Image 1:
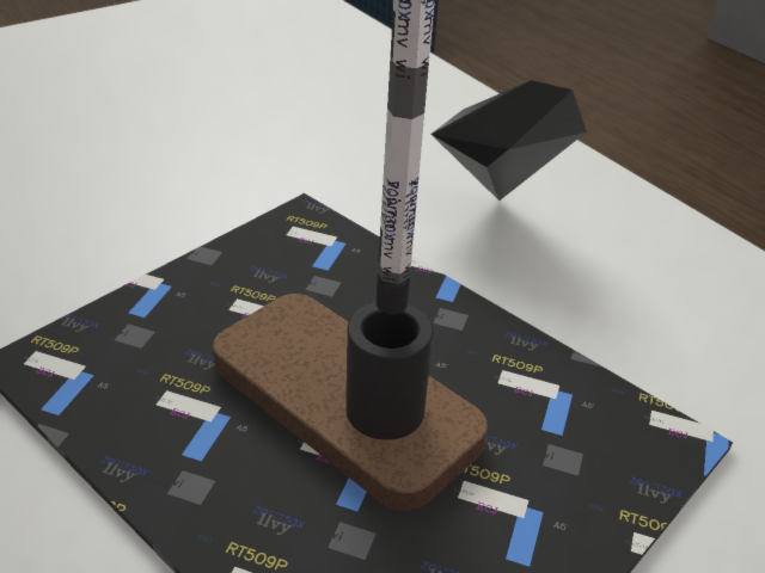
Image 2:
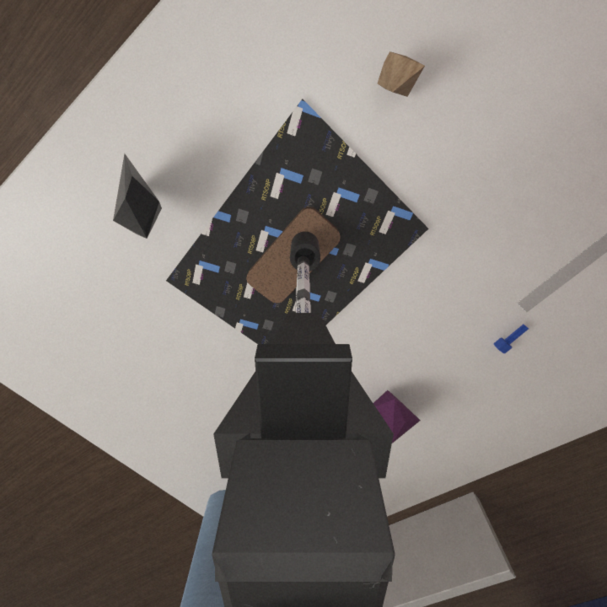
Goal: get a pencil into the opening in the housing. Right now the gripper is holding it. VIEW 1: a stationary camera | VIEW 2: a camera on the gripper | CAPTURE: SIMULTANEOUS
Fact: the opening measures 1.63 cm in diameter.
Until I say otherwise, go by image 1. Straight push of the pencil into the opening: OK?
Yes. It's lined up and straight, so slide it straight in.
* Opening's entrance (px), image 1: [390, 327]
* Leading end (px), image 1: [391, 306]
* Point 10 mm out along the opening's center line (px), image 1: [391, 301]
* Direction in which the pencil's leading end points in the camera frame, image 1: [-0.05, 0.77, 0.63]
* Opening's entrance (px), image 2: [305, 258]
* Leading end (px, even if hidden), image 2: [303, 261]
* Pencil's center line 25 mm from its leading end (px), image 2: [303, 272]
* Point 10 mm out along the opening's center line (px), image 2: [305, 262]
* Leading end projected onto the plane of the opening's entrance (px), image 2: [303, 258]
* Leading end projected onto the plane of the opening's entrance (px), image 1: [390, 324]
